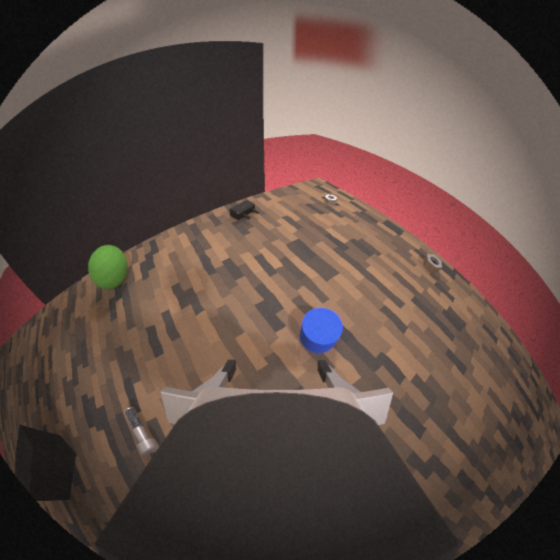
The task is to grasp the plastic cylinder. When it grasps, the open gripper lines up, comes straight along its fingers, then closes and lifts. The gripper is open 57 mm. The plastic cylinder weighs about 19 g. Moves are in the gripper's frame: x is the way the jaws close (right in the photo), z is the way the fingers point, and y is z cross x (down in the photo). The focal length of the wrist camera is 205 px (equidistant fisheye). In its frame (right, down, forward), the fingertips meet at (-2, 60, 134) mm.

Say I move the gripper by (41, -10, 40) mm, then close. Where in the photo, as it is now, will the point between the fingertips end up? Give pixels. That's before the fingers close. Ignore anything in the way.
(323, 336)

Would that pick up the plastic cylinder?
Yes.

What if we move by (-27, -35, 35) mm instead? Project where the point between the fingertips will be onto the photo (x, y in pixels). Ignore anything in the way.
(245, 308)

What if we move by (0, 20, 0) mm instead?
(276, 390)

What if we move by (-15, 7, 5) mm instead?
(255, 371)

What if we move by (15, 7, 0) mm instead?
(298, 374)

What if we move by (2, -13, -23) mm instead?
(281, 362)

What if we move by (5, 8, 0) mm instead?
(284, 375)
